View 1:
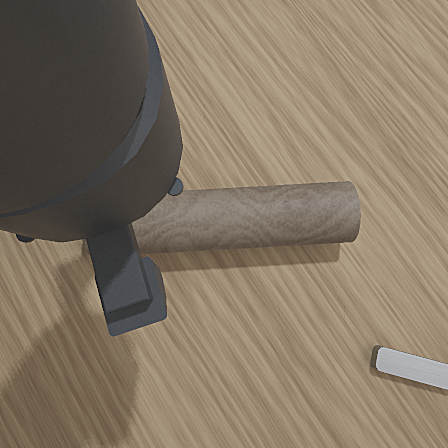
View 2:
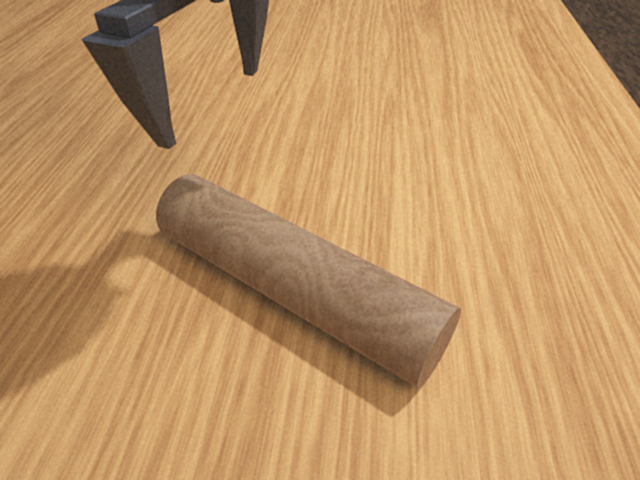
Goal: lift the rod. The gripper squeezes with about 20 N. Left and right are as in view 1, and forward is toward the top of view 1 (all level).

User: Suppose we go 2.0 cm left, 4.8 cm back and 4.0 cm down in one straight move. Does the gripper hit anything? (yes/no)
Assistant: no
